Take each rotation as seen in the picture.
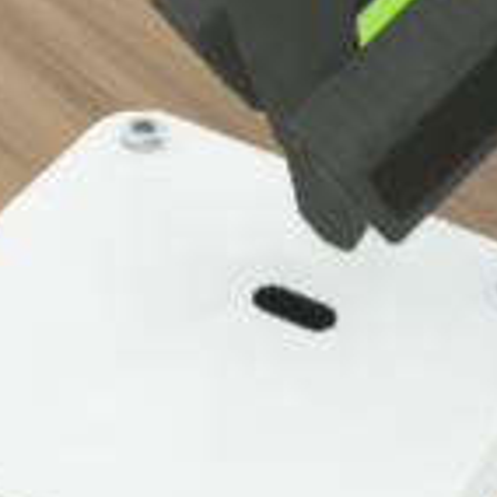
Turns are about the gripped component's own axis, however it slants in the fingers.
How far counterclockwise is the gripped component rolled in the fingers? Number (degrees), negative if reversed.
16
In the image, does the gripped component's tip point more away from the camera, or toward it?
Away
